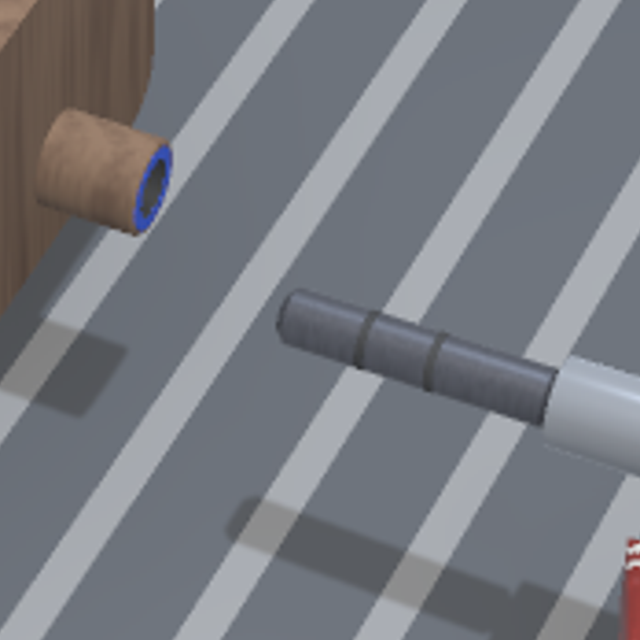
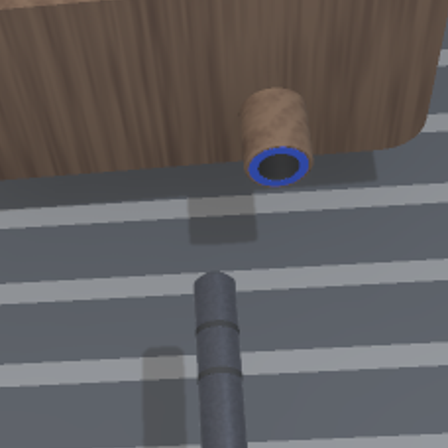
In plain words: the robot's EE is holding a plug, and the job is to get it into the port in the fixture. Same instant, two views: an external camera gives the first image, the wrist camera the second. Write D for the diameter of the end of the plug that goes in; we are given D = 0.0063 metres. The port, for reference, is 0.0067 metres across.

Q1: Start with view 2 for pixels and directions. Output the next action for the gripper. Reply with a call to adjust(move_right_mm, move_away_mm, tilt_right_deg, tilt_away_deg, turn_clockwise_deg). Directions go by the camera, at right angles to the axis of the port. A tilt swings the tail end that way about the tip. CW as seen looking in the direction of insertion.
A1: adjust(11.4, 0.4, 0, 1, 0)
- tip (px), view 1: (284,313)
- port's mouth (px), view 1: (153,188)
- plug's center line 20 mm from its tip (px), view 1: (465,371)
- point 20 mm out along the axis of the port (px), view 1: (325,245)
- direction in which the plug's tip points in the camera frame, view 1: [-0.87, -0.25, 0.44]
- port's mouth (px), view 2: (278,167)
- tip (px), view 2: (214,279)
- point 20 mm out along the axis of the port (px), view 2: (290,273)
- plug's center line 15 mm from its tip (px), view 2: (219,367)
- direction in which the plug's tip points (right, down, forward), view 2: [-0.03, -0.87, 0.50]
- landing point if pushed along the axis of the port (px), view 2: (207,172)
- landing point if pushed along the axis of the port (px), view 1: (108,253)
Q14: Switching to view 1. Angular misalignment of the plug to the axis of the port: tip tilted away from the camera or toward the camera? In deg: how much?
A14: away, 1°
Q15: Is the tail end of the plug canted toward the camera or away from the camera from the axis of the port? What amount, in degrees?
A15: toward, 1°
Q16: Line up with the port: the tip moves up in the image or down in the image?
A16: up
